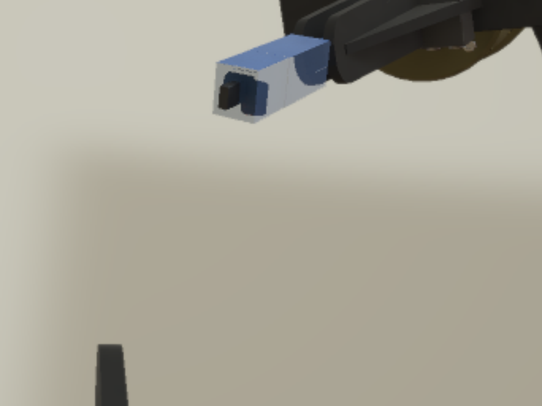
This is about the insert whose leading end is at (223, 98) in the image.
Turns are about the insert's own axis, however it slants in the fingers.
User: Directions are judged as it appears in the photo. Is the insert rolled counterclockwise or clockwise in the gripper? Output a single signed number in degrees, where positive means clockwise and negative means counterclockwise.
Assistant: 14

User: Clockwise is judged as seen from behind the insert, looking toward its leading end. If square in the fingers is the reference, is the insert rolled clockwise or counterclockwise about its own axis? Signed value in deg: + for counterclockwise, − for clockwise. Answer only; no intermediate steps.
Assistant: 14
